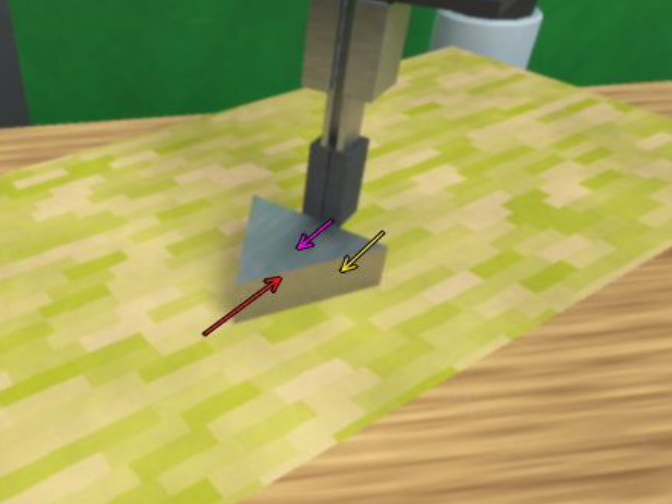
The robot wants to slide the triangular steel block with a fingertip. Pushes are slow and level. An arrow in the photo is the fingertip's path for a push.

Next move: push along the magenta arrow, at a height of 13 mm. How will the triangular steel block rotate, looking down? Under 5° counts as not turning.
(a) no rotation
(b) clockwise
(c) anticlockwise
a
